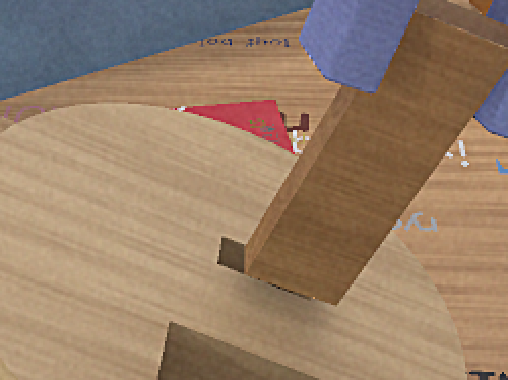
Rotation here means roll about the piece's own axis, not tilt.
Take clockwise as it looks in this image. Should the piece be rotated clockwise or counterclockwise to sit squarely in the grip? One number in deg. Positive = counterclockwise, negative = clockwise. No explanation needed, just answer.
4.6
